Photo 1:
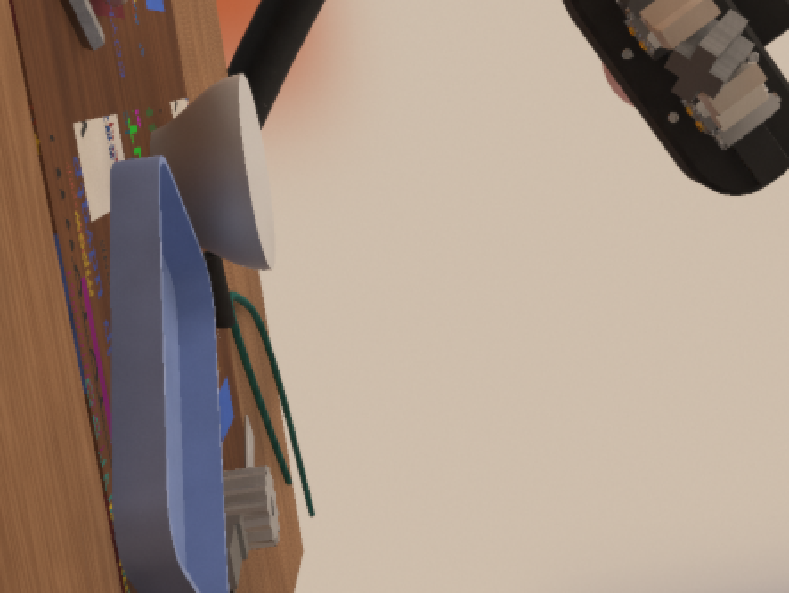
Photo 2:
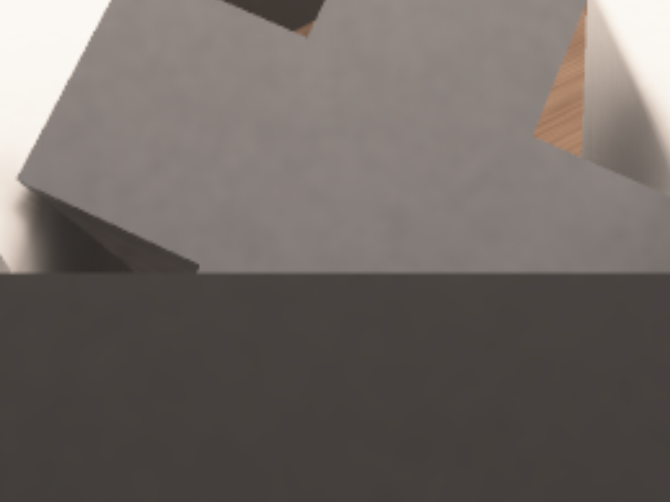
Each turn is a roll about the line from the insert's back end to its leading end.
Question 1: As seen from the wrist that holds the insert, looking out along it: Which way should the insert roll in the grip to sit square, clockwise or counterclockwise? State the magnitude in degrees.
24 deg counterclockwise
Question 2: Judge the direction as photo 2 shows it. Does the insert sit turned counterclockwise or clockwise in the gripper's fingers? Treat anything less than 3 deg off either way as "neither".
clockwise
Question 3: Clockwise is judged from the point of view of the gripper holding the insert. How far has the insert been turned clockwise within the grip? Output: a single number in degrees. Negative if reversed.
24
